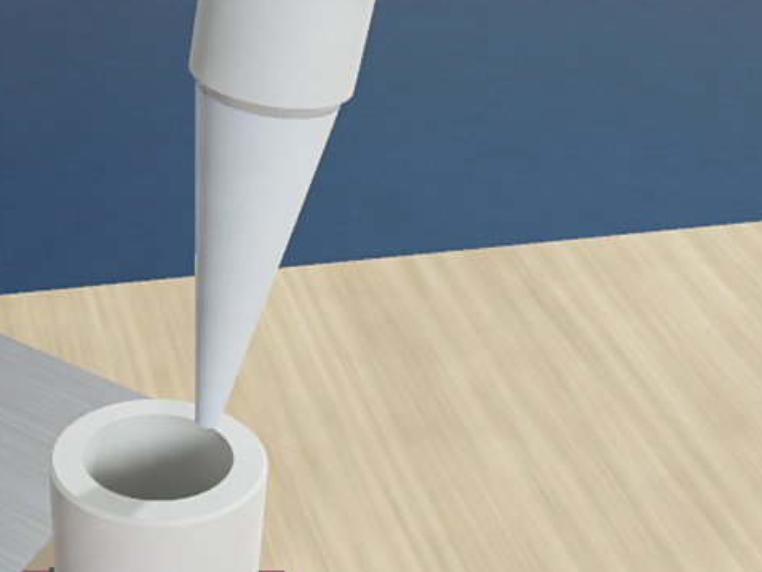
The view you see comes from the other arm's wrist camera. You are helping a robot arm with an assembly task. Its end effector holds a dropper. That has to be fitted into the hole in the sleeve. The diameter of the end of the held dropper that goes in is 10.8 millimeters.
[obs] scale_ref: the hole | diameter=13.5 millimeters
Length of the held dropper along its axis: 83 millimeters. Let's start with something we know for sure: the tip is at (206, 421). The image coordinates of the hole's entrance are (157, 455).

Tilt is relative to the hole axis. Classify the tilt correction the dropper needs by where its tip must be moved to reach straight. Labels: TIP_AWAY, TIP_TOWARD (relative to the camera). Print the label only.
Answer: TIP_TOWARD
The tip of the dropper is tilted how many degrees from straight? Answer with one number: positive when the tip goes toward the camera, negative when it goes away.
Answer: -2°
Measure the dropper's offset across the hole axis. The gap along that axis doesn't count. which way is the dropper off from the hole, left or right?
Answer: right
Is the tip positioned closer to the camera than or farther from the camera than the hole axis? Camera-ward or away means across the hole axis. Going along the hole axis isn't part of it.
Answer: farther
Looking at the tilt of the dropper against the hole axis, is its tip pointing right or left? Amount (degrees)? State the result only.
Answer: left, 6°
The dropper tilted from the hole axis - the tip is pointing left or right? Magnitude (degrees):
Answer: left, 6°
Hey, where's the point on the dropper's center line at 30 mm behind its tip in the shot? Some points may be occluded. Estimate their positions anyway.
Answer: (269, 84)
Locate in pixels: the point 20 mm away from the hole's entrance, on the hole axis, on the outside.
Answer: (161, 244)
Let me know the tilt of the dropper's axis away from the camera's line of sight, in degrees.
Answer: 56°
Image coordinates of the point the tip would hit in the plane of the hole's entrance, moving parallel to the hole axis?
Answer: (205, 437)
